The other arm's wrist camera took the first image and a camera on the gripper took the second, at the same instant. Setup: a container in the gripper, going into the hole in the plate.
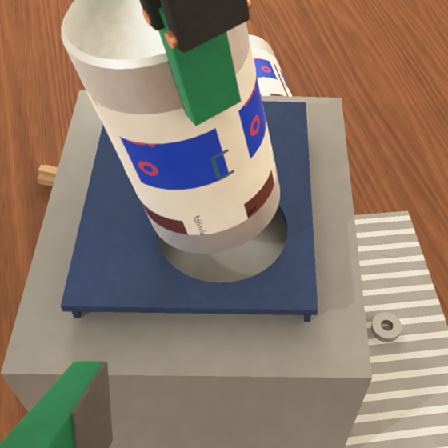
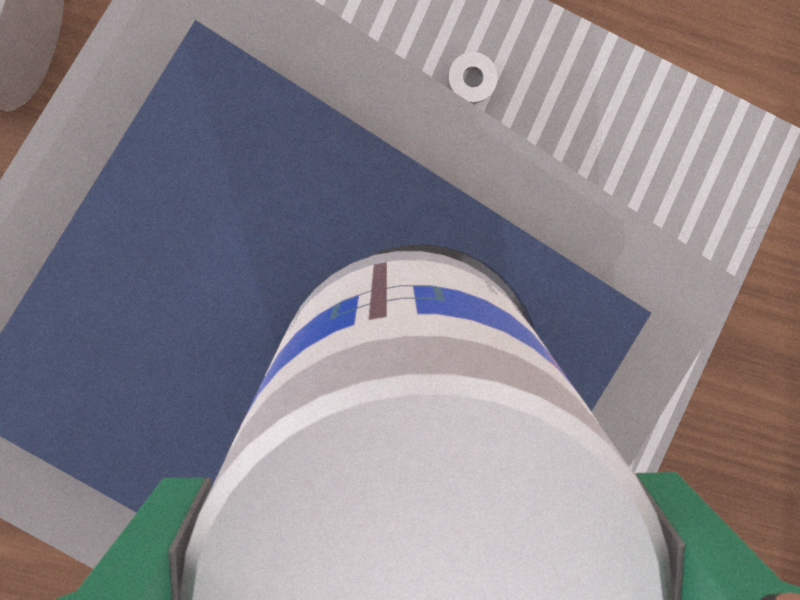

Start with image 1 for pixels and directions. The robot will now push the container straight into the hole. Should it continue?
Not yet. Tilt the container's rear end 10.6 degrees right, pivoting on its leading end. Move the container 3.1 mm right and 4.5 mm toward the camera. Then guide it straight in.
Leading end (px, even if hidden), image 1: [215, 201]
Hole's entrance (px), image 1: [222, 227]
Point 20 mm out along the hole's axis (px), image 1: [221, 202]
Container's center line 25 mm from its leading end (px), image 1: [203, 167]
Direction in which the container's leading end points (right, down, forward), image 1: [0.14, 0.59, 0.80]
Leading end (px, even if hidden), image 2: [408, 377]
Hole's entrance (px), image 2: [421, 367]
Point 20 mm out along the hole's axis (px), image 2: [431, 376]
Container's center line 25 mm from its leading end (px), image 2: [410, 408]
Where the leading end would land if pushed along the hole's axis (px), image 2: [401, 369]
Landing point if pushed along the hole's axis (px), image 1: [216, 221]
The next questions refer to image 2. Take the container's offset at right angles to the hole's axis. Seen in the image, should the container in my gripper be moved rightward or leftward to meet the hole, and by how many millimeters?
Rightward, 5.4 mm
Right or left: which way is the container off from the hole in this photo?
It's off to the left.
